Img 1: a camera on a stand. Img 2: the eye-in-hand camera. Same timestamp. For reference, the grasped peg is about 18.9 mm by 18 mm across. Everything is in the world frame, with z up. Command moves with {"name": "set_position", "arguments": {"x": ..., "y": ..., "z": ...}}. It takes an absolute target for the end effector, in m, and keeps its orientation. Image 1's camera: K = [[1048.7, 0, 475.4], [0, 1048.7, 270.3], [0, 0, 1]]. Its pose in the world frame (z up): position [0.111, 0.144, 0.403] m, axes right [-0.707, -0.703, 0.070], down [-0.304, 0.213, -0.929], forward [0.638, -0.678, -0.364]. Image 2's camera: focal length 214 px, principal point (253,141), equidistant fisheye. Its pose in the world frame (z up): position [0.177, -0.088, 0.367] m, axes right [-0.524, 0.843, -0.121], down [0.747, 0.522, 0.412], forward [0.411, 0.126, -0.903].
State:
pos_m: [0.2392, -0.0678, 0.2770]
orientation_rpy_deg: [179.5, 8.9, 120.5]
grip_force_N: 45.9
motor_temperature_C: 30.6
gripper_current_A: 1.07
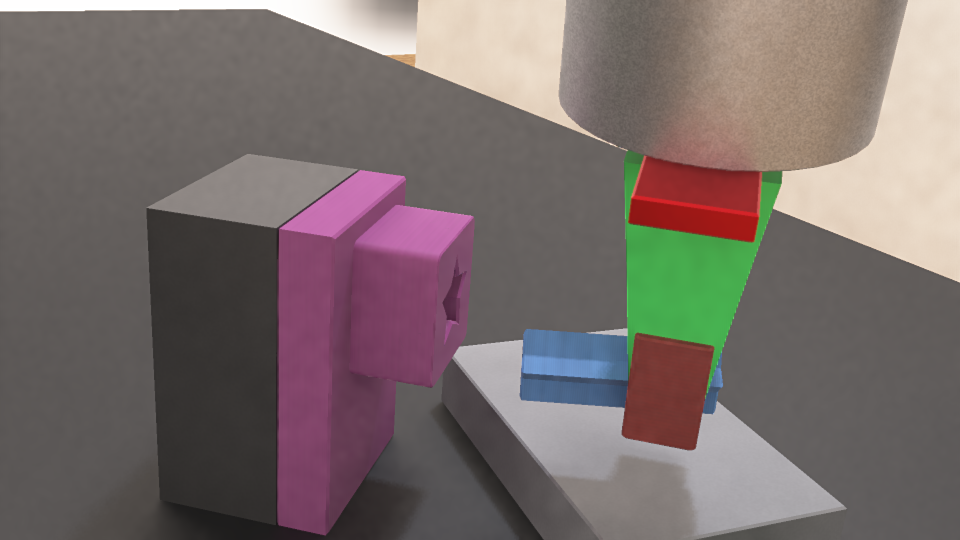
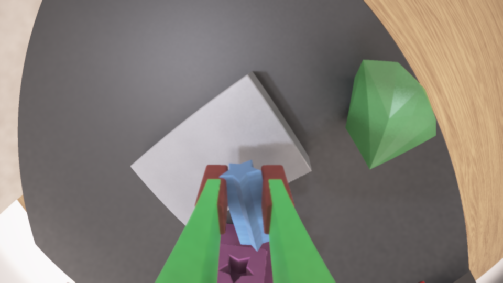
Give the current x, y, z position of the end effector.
[0.2392, -0.0678, 0.2770]
